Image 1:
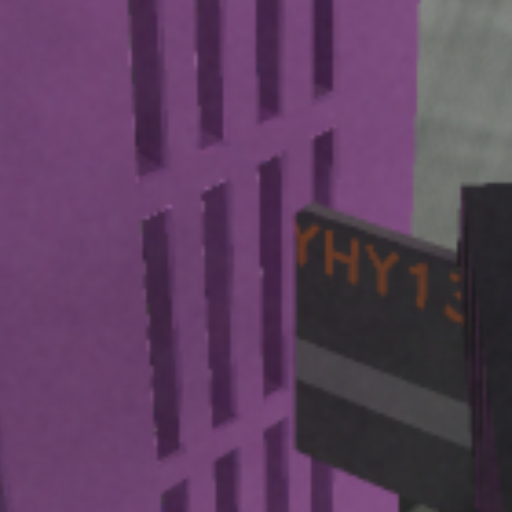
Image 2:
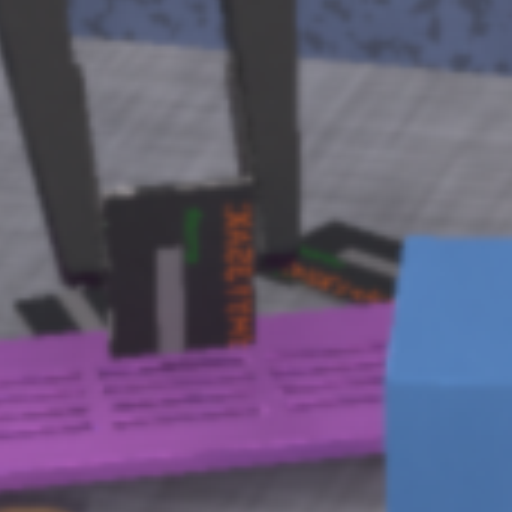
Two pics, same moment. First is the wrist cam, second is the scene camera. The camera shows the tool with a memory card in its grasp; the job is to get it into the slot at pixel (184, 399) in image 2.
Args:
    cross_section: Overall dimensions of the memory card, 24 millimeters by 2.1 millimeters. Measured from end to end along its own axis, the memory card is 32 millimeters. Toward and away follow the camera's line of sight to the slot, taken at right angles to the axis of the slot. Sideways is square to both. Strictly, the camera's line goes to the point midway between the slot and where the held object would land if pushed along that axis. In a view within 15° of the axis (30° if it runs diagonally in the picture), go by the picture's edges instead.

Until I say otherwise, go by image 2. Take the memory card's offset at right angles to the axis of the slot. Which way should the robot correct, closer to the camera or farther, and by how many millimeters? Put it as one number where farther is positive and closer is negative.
-4.0 mm
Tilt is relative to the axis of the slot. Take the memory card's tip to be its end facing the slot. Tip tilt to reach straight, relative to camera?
10° toward the camera.
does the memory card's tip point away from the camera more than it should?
yes
